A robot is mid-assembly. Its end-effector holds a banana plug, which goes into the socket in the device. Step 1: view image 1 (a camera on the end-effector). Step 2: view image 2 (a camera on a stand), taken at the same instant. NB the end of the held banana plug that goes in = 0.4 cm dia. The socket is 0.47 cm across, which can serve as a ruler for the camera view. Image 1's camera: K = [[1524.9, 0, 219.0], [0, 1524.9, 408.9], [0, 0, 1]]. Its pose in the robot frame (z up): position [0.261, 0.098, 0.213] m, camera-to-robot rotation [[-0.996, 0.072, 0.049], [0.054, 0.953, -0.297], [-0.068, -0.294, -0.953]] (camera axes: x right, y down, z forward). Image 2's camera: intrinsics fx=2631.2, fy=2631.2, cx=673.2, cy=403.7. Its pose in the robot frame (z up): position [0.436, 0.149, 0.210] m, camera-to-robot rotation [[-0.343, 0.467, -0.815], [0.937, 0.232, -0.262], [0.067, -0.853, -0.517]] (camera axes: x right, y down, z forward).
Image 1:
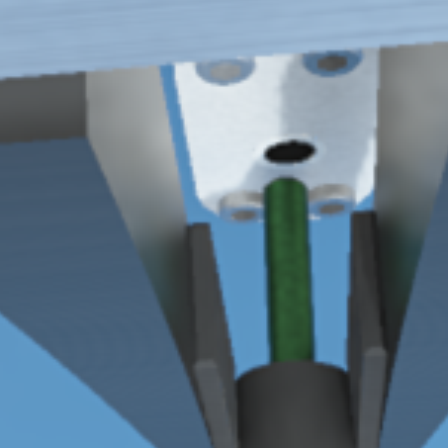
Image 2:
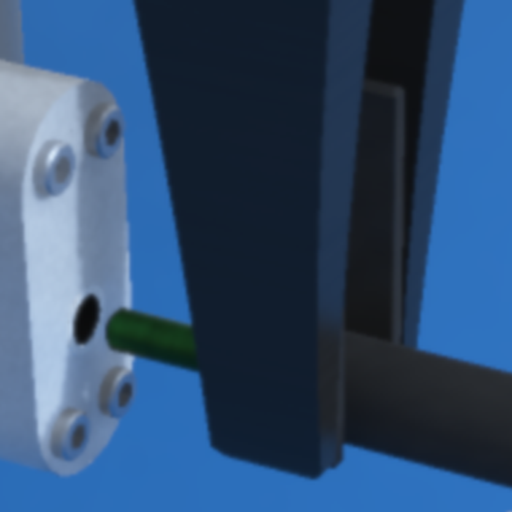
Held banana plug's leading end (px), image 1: [284, 183]
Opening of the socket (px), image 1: [289, 152]
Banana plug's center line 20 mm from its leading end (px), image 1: [294, 402]
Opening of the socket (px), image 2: [86, 319]
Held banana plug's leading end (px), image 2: [113, 327]
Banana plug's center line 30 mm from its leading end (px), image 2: [418, 406]
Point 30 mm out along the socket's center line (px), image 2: [392, 397]
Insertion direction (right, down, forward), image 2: [-0.94, -0.23, 0.26]
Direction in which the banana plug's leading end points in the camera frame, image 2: [-0.93, -0.23, 0.29]
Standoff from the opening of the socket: 3 mm
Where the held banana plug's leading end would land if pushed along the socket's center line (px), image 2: [82, 319]
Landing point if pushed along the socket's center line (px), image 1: [282, 151]
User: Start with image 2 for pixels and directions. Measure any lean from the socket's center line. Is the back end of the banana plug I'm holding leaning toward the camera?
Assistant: Yes.
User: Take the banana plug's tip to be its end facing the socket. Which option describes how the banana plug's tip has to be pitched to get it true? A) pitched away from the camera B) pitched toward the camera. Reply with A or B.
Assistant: B
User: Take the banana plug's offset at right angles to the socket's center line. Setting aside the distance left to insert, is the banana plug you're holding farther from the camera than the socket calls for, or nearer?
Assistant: Nearer
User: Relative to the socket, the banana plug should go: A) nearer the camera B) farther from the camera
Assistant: B
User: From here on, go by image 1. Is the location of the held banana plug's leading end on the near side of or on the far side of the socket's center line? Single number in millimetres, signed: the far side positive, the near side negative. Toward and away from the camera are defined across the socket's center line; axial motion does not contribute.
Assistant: 0
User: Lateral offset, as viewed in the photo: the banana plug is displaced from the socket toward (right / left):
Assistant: Left
